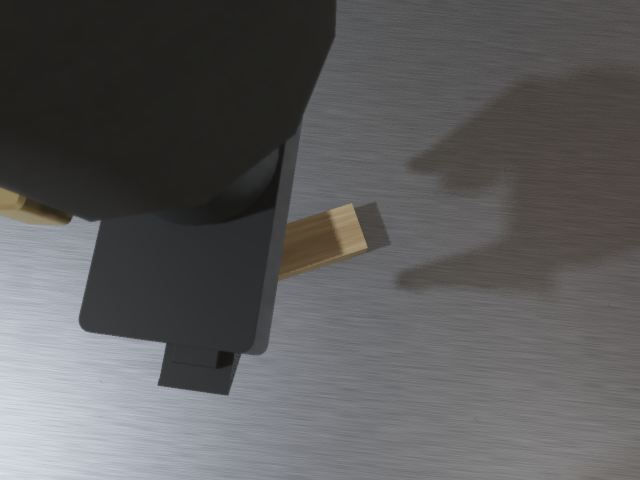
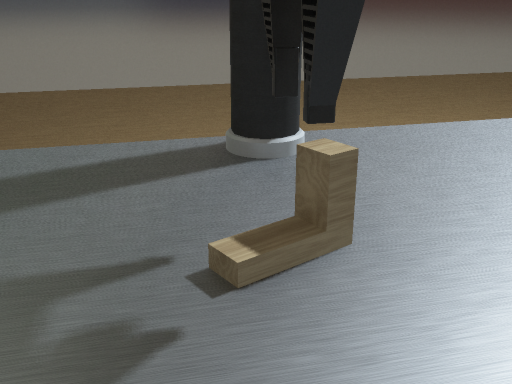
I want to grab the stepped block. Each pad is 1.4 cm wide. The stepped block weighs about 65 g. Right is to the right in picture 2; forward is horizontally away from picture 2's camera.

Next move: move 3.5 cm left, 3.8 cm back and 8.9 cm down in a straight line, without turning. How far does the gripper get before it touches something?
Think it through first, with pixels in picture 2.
Path of the gripper's tip: (300, 107) to (247, 253)
Height above the table: 10.0 cm to 1.1 cm
Nothing is in the way.
Answer: All the way
